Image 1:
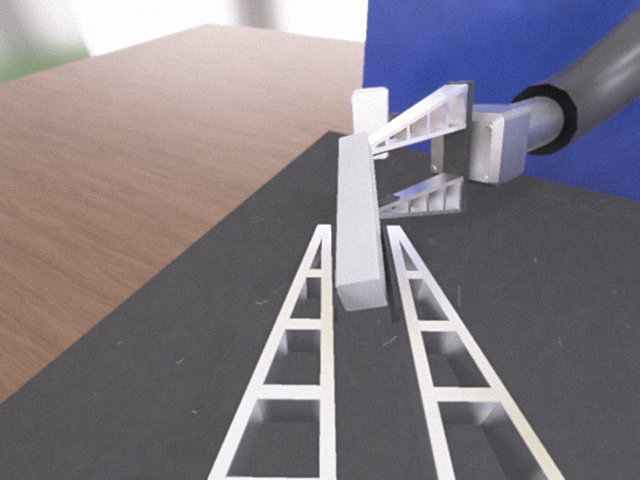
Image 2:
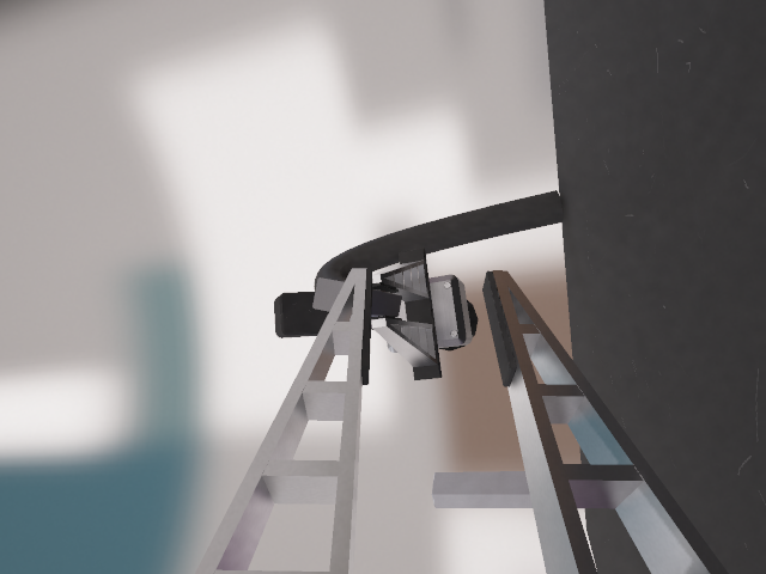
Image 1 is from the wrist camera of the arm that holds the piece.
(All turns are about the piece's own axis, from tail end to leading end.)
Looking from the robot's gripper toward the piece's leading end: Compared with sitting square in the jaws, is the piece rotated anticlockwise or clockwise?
Anticlockwise
